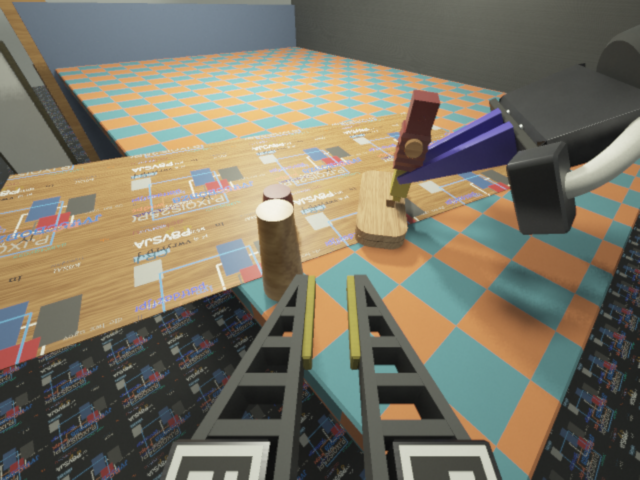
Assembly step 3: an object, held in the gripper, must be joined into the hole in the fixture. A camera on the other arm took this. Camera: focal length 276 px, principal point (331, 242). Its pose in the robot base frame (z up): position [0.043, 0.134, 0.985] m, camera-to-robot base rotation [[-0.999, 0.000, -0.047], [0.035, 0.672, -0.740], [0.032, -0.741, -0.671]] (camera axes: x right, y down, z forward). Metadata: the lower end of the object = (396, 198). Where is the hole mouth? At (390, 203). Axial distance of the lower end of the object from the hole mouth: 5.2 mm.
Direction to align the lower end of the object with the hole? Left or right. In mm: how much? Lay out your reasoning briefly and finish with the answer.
Lower end at (396, 198), hole at (390, 203)
Gap along the axis ≈ 5.2 mm
Pushed straight in, it lands at (395, 202)
Its miss has a component of 4.0 px right
Scale that way ≈ 1.01 px/mm
Offset = 4.0 / 1.01 = 4.0 mm
Answer: left, 4.0 mm
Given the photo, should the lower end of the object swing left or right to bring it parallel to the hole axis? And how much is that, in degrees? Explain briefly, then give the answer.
Lower end at (396, 198)
50 mm back along its center line: (410, 150)
If it were straight, that would be at (406, 149)
The difference has a component of 3.4 px right
At about 1.17 px/mm, that's 3.4 / 1.17 = 2.9 mm
Its rear end leans asin(2.9 / 50) = 3° that way, so its lower end points left
Answer: right, 3°
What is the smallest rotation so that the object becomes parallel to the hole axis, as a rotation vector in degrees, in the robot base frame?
[3, 3, 0]
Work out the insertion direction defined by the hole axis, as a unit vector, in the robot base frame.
[0.00, 0.00, -1.00]
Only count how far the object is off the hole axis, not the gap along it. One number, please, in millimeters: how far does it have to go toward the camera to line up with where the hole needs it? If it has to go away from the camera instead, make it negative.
+3.9 mm
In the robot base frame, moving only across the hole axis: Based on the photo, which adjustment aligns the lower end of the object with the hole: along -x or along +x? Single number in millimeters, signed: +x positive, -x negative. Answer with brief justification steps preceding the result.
Move right ≈ -4.0 mm, along [-0.95, 0.31, 0.00]
Move farther from the camera ≈ -3.9 mm, along [-0.31, -0.95, 0.00]
x: -4.0 × -0.95 + -3.9 × -0.31 = 5.0 mm
Answer: 5.0
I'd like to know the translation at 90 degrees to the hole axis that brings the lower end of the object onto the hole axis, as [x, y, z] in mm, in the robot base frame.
[5.0, 2.4, 0.0]
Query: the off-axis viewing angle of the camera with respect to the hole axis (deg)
57°
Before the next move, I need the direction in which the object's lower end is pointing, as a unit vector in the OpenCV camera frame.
[-0.08, 0.71, 0.70]
